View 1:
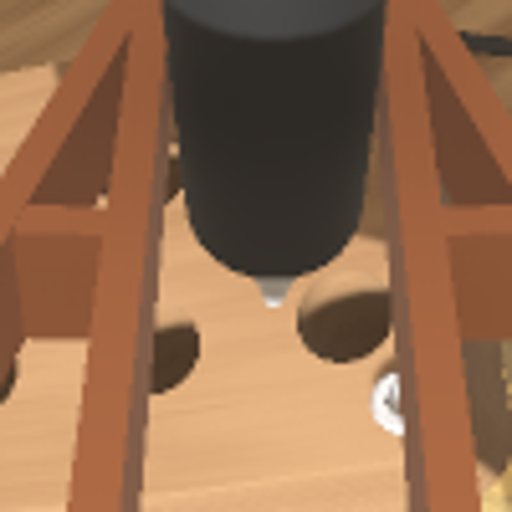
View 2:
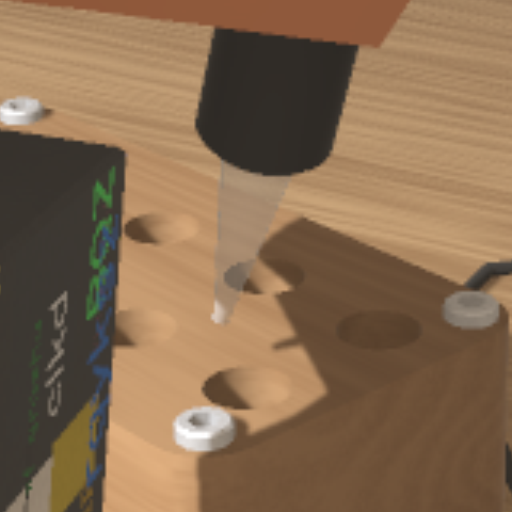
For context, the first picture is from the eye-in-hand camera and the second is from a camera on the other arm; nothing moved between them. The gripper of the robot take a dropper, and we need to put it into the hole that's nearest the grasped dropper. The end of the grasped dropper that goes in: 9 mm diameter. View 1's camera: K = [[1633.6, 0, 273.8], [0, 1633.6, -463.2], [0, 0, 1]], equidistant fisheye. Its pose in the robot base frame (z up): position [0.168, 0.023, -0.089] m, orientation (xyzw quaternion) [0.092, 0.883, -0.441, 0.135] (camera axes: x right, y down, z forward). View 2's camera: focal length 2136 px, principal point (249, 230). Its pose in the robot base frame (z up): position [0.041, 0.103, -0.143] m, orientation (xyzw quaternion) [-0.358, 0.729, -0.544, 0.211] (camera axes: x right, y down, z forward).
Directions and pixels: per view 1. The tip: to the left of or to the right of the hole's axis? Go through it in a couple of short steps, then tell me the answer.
Tip at (274, 299), hole at (345, 315)
Gap along the axis ≈ 6.5 mm
Pushed straight in, it lands at (293, 316)
Its miss has a component of 51.8 px to the left
Scale that way ≈ 9.41 px/mm
Offset = 51.8 / 9.41 = 5.5 mm
=> Left
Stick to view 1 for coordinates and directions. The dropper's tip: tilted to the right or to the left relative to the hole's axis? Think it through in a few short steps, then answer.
Tip at (274, 299)
50 mm back along its center line: (274, 80)
If it were straight, that would be at (67, 112)
The difference has a component of 196.1 px to the right
At about 12.68 px/mm, that's 196.1 / 12.68 = 15.5 mm
Its back end leans asin(15.5 / 50) = 18° that way, so its tip points to the left
=> Left
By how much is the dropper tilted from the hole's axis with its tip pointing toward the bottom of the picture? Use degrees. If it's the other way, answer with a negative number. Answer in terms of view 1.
+2
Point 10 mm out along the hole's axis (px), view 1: (317, 288)
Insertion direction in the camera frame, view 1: [0.31, 0.66, 0.69]
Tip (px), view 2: (220, 319)
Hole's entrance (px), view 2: (247, 387)
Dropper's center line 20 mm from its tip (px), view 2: (252, 183)
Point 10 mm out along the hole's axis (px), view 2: (244, 309)
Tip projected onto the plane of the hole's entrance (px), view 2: (222, 369)
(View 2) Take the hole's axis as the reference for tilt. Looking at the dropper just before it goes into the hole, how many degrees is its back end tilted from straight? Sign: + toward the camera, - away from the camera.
+14°
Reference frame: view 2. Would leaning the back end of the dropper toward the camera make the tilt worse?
Yes
